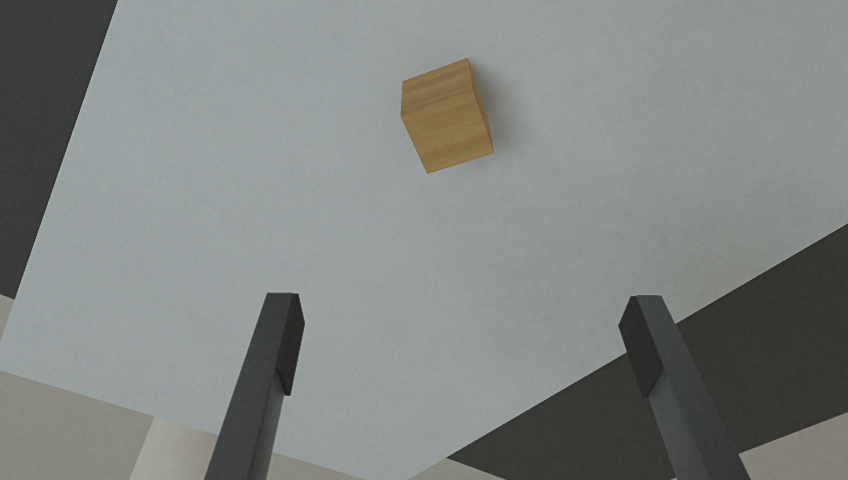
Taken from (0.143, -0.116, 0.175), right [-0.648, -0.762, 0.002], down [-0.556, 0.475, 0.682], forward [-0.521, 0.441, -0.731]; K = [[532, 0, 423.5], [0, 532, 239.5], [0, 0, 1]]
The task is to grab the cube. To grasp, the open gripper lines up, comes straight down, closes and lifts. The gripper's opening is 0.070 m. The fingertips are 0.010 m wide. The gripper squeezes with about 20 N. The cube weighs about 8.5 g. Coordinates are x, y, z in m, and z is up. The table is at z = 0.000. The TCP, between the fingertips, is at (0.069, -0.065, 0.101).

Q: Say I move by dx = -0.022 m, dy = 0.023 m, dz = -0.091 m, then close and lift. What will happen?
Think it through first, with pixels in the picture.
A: Open fingertips: (346, 176) and (529, 178)
Their height above the table: 0.010 m
Way in: clear.
Between the pads: nothing. They close 0.006 m to the side of it.
Answer: The fingers miss it, and close on air.
